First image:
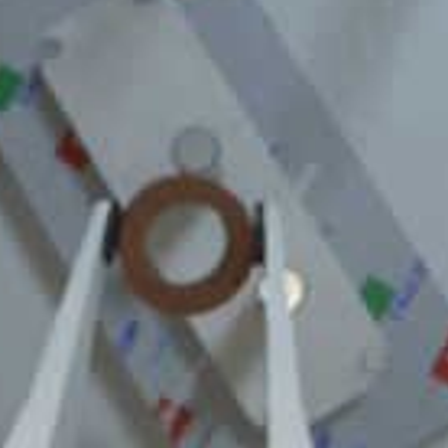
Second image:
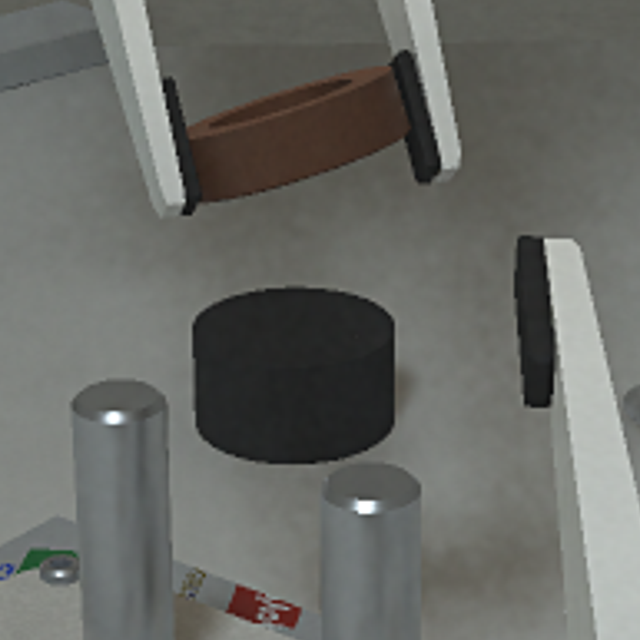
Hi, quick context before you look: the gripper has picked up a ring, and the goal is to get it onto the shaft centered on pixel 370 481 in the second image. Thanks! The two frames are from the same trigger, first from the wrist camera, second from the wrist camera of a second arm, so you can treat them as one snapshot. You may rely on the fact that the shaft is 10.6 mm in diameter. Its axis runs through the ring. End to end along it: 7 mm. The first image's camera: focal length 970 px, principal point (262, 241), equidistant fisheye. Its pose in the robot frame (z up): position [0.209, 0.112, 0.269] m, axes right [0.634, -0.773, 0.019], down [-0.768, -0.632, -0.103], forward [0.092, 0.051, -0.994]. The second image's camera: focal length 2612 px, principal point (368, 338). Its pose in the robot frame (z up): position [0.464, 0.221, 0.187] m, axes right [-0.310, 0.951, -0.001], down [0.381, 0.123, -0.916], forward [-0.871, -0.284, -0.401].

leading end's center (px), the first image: (182, 240)
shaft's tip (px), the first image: (195, 149)
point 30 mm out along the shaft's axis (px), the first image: (187, 117)
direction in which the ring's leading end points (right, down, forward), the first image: [-0.23, -0.20, 0.95]
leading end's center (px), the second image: (301, 165)
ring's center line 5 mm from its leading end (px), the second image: (286, 121)
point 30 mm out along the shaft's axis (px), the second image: (370, 210)
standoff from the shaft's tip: 27.1 mm
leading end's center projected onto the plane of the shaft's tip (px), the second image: (303, 395)
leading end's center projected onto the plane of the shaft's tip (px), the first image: (190, 254)

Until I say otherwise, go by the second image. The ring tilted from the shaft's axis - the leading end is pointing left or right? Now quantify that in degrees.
right, 17 degrees

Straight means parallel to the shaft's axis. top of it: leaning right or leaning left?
left

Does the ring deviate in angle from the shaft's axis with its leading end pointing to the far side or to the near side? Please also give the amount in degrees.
near side, 12 degrees

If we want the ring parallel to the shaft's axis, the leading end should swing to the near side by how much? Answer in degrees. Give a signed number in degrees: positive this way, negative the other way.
-12

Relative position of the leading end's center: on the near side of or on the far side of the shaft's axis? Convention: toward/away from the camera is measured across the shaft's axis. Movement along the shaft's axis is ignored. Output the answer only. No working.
far side

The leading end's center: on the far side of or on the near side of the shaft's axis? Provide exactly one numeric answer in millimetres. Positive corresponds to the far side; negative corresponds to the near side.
21.2

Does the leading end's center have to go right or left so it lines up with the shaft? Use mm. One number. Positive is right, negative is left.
7.1
